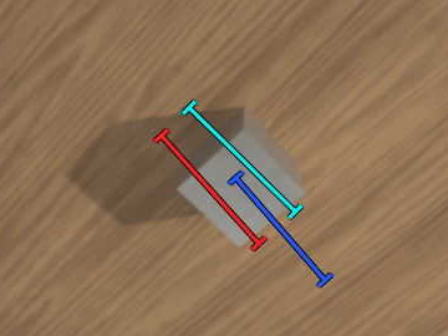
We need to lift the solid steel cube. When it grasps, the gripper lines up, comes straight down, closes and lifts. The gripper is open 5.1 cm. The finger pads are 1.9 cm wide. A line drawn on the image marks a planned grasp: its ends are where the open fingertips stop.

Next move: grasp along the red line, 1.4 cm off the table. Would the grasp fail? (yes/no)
no
